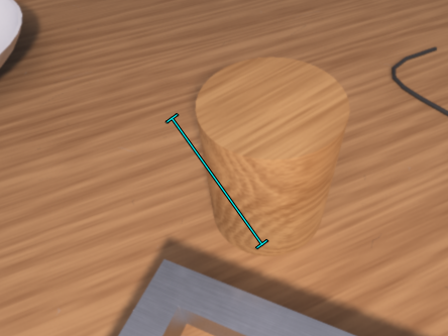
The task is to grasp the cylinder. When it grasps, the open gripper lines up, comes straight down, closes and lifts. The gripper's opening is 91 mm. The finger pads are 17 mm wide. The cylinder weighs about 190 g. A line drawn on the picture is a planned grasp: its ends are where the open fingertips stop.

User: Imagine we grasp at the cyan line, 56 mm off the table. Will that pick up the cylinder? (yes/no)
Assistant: no
